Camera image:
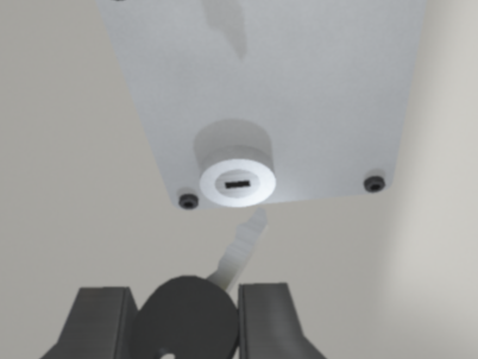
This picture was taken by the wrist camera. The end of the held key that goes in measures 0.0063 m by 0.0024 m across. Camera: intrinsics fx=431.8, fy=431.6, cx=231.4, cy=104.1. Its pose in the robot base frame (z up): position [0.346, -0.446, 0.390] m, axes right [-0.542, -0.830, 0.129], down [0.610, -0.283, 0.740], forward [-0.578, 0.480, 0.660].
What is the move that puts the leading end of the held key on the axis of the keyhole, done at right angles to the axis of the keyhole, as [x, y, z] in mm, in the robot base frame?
[3.5, 5.2, 4.3]
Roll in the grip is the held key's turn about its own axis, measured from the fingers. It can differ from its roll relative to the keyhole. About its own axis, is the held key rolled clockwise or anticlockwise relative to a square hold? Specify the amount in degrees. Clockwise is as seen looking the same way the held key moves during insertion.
11 degrees anticlockwise
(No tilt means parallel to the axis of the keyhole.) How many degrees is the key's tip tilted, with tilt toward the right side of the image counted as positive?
33°
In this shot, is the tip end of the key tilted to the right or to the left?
It's tilted to the right.
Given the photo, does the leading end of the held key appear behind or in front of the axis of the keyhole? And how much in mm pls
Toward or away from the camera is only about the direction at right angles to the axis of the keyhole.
4.7 mm in front
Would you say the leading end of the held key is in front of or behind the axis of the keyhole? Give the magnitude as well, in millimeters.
4.7 mm in front
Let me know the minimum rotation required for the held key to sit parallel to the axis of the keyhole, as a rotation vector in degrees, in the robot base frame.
[0, 0, -33]
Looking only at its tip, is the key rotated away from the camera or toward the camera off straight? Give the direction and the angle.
Toward the camera, 3°
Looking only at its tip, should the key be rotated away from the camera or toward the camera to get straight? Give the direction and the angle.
Away from the camera, 3°
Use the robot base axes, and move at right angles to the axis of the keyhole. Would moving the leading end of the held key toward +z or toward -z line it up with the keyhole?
+z
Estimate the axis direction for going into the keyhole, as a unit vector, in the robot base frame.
[-0.83, 0.56, 0.00]
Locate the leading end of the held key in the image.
(262, 211)
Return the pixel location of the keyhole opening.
(237, 184)
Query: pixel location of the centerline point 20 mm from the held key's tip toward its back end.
(217, 282)
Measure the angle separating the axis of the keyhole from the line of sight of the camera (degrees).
52
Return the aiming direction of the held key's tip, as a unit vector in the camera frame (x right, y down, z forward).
[0.53, -0.62, 0.58]
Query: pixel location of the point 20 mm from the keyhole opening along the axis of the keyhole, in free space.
(239, 252)
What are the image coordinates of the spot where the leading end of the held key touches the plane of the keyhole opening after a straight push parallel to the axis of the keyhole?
(259, 172)
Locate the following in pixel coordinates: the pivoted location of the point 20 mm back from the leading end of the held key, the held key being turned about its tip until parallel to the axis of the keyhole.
(269, 293)
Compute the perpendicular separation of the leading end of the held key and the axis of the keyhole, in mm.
7.6
